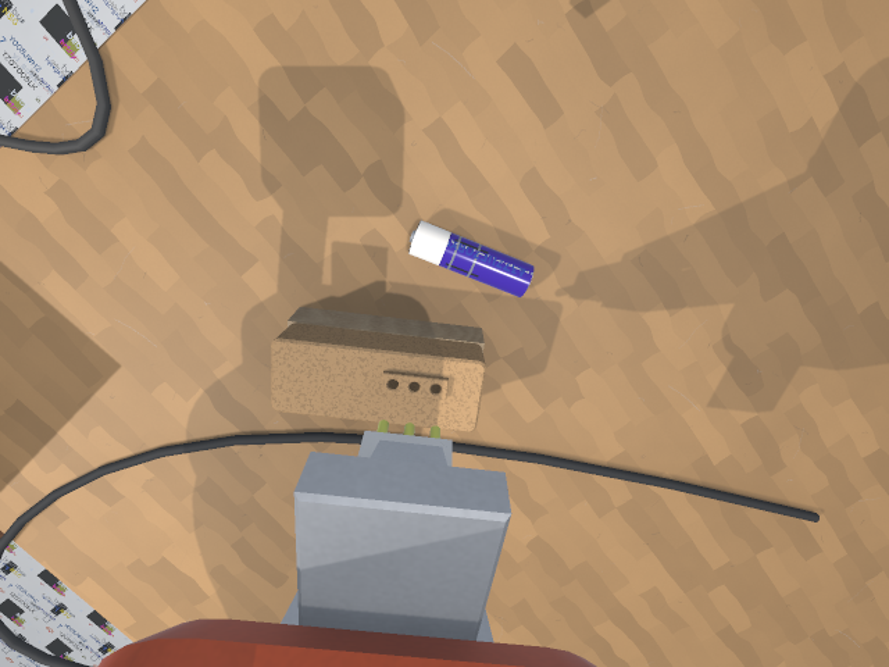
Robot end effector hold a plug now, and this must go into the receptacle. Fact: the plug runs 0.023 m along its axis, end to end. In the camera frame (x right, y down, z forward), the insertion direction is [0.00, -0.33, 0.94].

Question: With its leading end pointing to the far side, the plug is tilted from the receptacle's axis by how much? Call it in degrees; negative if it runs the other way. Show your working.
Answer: If it were straight, the plug would be seen about 32° from end-on
It's seen about 39° from end-on
Its tail end leans 39 - 32 = 7° to the far side, so its leading end points to the near side
Final answer: -7
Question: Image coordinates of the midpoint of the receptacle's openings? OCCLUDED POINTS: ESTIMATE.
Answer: (414, 387)
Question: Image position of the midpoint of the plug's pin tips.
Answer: (409, 426)
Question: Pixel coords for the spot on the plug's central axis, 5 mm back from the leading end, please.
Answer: (408, 437)
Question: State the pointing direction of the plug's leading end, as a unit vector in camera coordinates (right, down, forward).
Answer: [0.01, -0.45, 0.89]
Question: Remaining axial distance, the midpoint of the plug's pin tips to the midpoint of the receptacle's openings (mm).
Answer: 27.6 mm
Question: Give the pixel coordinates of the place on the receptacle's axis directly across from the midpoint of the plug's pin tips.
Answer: (408, 427)
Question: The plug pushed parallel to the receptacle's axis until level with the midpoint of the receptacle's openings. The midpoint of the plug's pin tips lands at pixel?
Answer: (415, 387)
